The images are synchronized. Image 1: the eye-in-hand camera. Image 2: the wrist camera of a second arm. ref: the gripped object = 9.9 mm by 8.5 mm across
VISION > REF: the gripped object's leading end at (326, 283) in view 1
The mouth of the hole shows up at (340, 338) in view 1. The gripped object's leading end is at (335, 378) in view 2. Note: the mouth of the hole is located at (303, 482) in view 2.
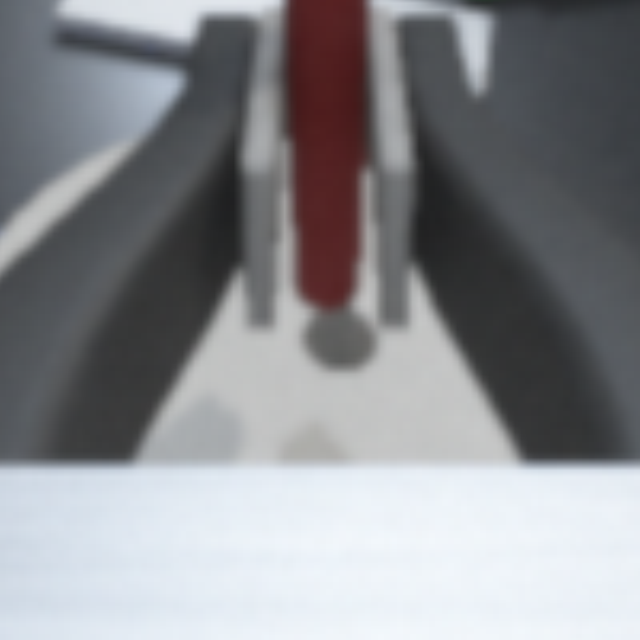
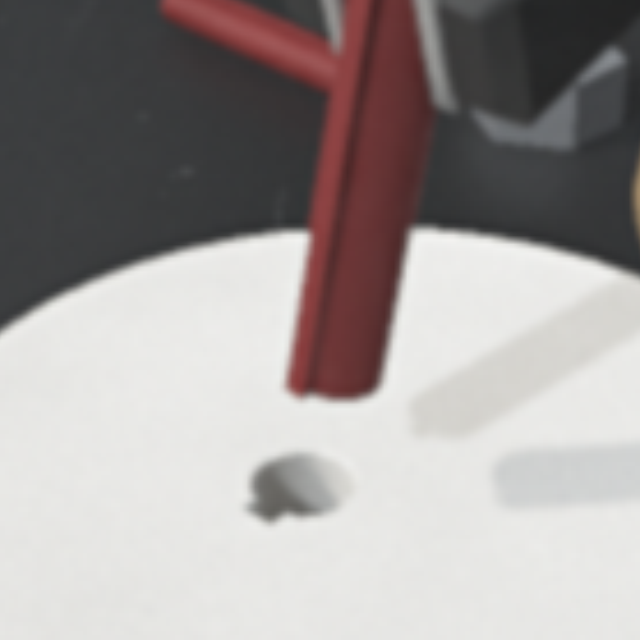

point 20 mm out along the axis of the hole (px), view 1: (360, 236)
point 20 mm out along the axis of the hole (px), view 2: (299, 299)
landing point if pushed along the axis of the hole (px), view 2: (336, 490)
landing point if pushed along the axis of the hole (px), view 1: (316, 344)
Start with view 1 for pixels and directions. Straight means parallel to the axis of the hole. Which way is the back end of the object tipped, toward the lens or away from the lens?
Toward the lens
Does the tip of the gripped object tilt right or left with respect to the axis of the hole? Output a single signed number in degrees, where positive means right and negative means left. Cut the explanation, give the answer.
5
